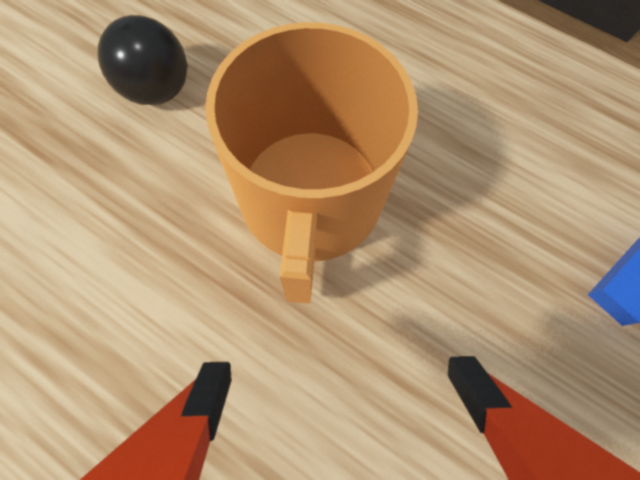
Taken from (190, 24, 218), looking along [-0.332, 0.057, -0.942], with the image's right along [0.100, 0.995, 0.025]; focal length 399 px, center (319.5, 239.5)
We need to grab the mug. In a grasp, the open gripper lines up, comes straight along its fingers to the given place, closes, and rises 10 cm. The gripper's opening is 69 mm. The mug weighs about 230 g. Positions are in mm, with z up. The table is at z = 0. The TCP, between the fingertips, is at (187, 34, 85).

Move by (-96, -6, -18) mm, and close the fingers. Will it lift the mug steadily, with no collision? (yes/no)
no

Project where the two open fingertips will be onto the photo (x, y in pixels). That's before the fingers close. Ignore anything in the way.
(218, 143) and (375, 142)

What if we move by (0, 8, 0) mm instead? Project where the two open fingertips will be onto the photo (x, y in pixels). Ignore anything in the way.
(255, 369) and (470, 364)

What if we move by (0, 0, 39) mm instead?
(199, 367) and (502, 360)
